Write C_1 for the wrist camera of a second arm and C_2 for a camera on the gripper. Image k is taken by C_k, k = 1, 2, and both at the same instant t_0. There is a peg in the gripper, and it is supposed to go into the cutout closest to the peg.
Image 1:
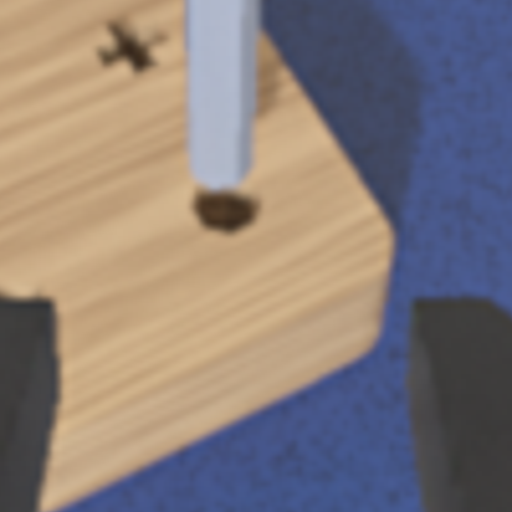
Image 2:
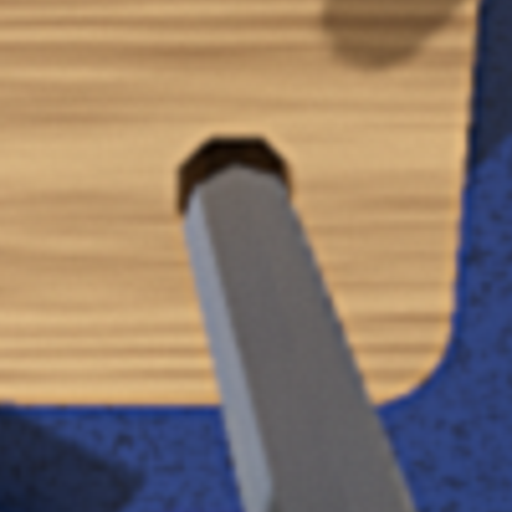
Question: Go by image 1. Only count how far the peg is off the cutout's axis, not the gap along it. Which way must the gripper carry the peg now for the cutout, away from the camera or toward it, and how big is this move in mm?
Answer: Toward the camera, 1.4 mm.
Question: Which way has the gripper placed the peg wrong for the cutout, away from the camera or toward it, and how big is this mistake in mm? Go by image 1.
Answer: Away from the camera, 1.4 mm.
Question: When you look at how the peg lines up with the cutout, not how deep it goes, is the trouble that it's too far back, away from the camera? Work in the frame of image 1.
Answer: Yes
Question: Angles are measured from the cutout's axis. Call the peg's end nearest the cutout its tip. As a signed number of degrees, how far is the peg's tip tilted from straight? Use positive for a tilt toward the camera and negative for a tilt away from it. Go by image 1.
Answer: +4°
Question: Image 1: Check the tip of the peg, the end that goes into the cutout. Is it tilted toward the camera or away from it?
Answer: Toward the camera
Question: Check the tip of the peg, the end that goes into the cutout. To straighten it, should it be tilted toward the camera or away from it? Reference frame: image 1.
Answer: Away from it
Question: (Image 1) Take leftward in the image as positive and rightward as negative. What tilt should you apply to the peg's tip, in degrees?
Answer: -2°
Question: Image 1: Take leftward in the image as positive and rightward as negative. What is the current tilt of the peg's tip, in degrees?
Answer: 2°
